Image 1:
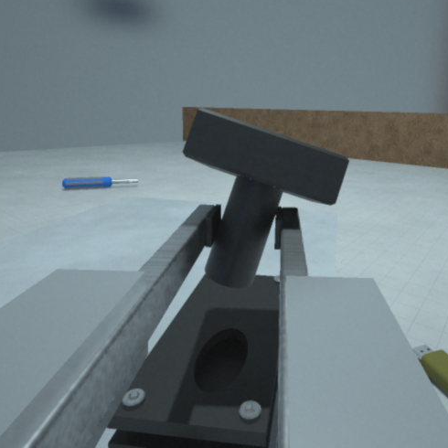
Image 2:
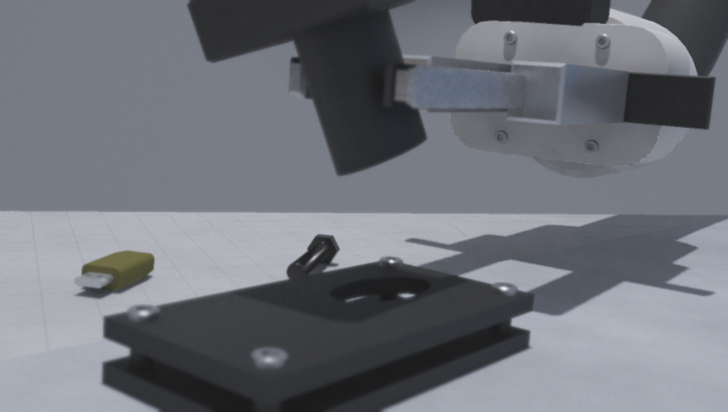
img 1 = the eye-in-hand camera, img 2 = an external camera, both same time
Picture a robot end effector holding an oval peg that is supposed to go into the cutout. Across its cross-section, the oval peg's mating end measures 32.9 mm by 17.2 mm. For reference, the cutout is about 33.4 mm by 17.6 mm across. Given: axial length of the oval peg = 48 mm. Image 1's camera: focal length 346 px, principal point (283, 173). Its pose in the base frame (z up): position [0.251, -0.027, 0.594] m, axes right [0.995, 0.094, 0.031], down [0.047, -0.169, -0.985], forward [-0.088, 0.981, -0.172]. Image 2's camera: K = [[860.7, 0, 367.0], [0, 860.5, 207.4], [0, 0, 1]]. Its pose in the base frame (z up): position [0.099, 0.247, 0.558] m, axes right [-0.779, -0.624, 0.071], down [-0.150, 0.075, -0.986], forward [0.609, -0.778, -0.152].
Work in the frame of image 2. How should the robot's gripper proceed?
Tilt the oval peg's tail end 21 degrees to the right and 3 degrees away from the viewer, pivoting on its leading end. Turn it 5 degrees clockwise, as seen from its tail end. Move the oval peg 2.1 mm to the right and 1.5 mm toward the viewer. Then push it straight in.
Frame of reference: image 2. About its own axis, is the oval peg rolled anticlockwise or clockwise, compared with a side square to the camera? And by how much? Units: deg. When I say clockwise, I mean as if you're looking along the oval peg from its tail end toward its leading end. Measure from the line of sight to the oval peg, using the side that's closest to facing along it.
Clockwise, 34 degrees
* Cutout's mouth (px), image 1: (222, 356)
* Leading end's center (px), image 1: (229, 273)
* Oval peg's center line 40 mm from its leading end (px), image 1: (266, 163)
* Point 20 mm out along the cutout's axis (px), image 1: (222, 305)
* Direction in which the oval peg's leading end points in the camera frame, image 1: [-0.32, 0.95, -0.07]
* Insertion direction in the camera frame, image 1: [-0.03, 0.98, 0.17]
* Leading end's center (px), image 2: (383, 155)
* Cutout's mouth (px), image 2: (381, 288)
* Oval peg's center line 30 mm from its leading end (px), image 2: (345, 33)
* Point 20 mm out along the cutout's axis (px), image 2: (388, 207)
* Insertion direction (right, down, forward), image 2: [-0.07, 0.99, 0.15]
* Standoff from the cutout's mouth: 32.4 mm
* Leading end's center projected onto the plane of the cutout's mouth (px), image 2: (373, 286)
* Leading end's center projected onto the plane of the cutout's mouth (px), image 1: (229, 356)
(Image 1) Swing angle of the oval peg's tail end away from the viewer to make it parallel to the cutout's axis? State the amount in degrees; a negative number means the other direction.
-11
